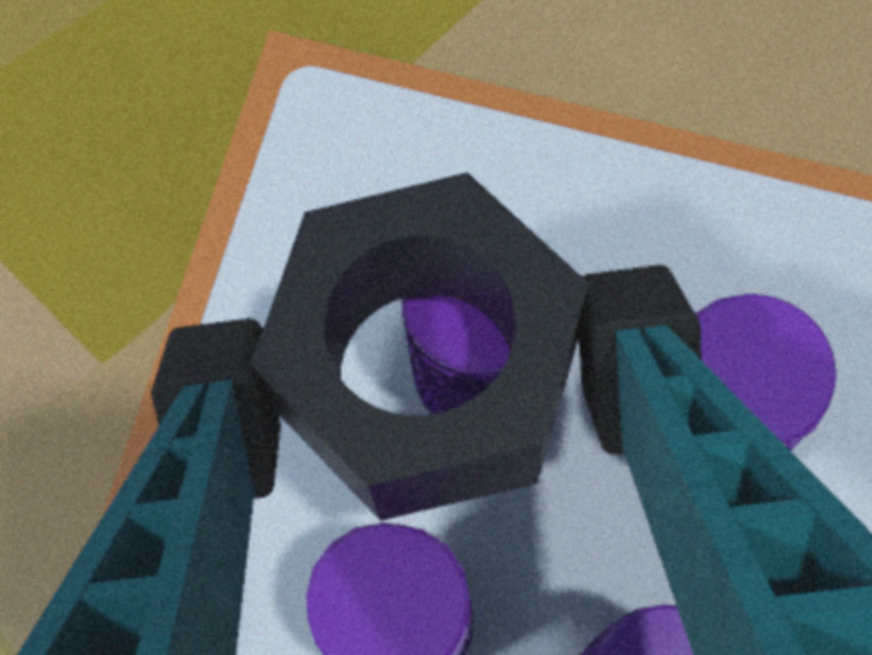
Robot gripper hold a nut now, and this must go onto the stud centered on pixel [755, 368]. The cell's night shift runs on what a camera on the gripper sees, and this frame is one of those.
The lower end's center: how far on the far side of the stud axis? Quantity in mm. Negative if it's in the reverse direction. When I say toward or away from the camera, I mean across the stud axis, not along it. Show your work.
Lower end at [426, 375], stud at [755, 368]
Gap along the axis ≈ 4.5 mm
Pushed straight on, it lands at [428, 384]
Its miss has a component of 106.2 px nearer to the camera
Scale that way ≈ 8.04 px/mm
Offset = 106.2 / 8.04 = 13.2 mm
Final answer: -13.2
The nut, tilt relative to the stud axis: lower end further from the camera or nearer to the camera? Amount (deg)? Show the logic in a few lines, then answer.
If it were straight, the nut would be seen about 15° from end-on
It's seen about 19° from end-on
Its top leans 19 - 15 = 4° further from the camera, so its lower end points nearer to the camera
Final answer: 4° nearer
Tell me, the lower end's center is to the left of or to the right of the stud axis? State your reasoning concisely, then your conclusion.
Lower end at [426, 375], stud at [755, 368]
Gap along the axis ≈ 4.5 mm
Pushed straight on, it lands at [428, 384]
Its miss has a component of 308.3 px to the left
Scale that way ≈ 8.4 px/mm
Offset = 308.3 / 8.4 = 36.7 mm
Final answer: left
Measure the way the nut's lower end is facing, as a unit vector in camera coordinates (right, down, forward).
[0.09, 0.29, 0.95]
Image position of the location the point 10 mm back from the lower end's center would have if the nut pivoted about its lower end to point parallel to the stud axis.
[423, 352]
